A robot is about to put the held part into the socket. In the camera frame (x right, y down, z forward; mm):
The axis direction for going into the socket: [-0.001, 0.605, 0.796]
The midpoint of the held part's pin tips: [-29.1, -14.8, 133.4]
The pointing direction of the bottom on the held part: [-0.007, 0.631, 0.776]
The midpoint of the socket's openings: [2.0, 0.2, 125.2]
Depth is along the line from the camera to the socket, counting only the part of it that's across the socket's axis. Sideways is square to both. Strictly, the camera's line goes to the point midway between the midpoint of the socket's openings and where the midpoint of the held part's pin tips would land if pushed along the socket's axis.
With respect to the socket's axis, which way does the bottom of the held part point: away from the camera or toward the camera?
Toward

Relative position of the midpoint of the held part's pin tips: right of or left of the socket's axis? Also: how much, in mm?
28.0 mm left

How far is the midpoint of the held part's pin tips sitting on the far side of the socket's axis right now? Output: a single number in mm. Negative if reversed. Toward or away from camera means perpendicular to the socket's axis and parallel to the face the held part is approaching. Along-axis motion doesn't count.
21.7

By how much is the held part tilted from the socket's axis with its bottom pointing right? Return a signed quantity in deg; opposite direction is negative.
-1
